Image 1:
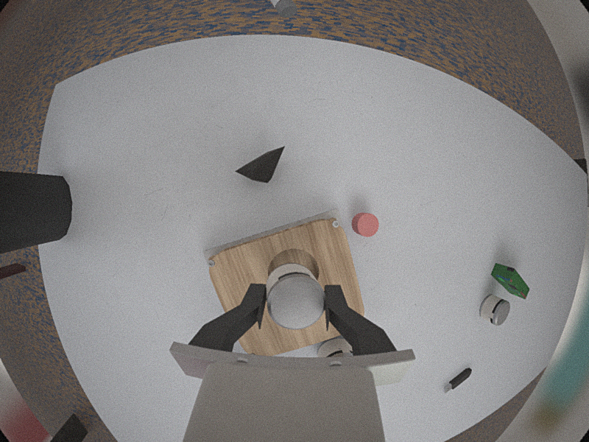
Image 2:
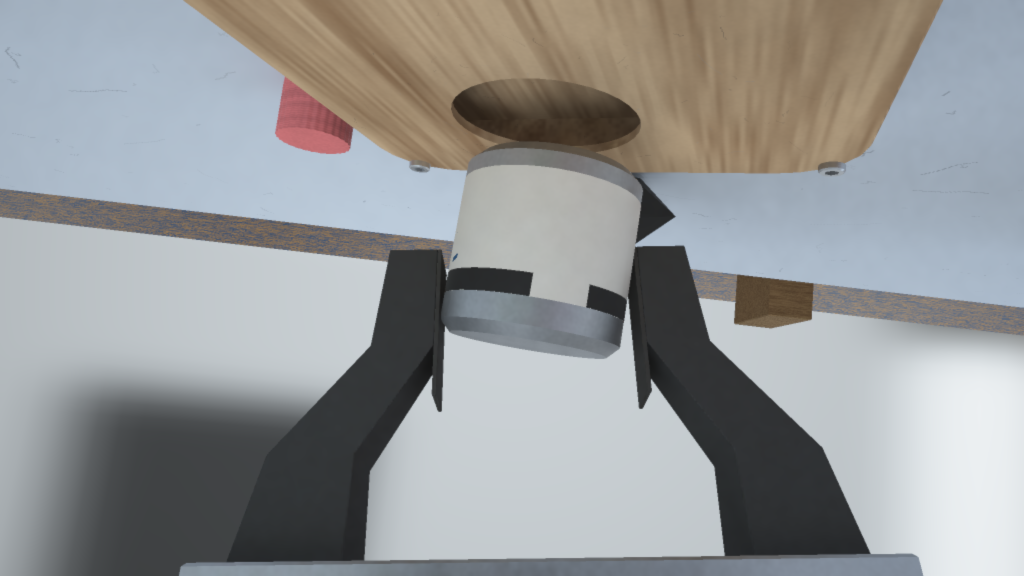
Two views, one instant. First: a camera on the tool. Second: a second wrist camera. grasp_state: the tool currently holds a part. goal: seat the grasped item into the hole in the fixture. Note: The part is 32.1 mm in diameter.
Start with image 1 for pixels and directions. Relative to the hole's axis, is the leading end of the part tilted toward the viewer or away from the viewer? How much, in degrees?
1 deg toward

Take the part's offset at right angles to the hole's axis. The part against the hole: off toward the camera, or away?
away

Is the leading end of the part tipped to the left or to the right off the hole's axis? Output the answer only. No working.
Left

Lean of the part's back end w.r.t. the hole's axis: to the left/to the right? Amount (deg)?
3 deg right

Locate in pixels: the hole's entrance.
[293, 273]

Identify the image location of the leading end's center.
[290, 285]

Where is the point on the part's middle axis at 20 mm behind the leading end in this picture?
[294, 297]

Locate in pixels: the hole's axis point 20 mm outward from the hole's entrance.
[296, 283]

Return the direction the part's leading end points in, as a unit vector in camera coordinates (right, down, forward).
[-0.14, -0.08, 0.99]

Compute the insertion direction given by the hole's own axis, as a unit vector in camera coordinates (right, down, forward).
[-0.08, -0.07, 0.99]

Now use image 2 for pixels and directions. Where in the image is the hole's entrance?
[545, 121]

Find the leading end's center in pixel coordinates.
[556, 170]

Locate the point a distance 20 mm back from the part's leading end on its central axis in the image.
[538, 277]

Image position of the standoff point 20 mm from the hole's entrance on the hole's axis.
[534, 222]

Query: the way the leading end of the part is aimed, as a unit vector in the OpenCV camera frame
[0.17, -0.98, 0.14]

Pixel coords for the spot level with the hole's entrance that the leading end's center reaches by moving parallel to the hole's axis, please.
[562, 113]

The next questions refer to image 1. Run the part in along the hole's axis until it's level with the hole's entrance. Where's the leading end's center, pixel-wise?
[289, 279]
